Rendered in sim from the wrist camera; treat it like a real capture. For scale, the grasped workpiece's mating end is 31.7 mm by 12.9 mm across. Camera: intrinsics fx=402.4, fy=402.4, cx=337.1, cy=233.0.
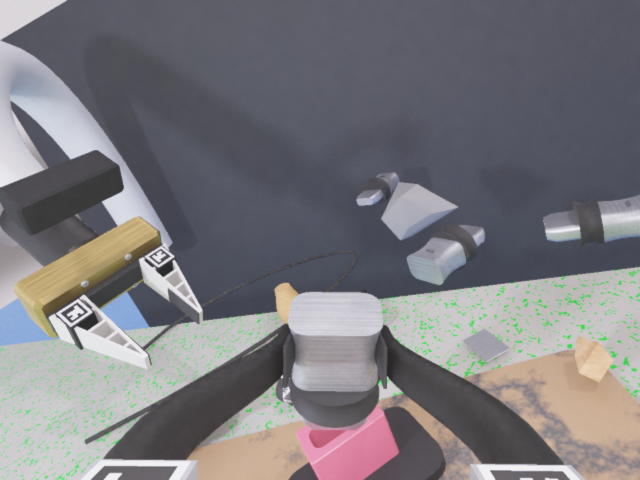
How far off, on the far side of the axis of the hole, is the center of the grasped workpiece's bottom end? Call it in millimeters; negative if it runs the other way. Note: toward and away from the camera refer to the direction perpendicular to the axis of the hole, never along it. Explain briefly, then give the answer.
Lower end at (334, 420), hole at (339, 423)
Gap along the axis ≈ 9.4 mm
Pushed straight in, it lands at (340, 433)
Its miss has a component of 10.0 px closer to the camera
Scale that way ≈ 1.57 px/mm
Offset = 10.0 / 1.57 = 6.4 mm
=> -6.4

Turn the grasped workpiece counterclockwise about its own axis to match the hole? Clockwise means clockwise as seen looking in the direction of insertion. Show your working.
Across its lower end, its midline runs from (308, 419) to (360, 420)
Matched to the hole, that would run from (310, 431) to (357, 409)
So it's rolled about 28° clockwise
=> yes

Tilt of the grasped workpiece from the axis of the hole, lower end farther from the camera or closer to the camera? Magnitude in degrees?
farther, 15°

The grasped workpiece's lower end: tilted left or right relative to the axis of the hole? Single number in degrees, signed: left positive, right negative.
15

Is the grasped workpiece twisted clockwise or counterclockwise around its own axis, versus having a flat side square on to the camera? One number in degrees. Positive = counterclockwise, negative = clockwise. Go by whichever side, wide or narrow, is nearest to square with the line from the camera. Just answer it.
0

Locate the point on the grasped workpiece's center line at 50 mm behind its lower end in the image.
(335, 347)

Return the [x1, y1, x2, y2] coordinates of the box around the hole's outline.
[309, 400, 368, 447]

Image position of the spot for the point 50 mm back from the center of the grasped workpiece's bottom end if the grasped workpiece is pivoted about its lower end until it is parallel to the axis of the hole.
(297, 340)

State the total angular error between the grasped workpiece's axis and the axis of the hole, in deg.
21°
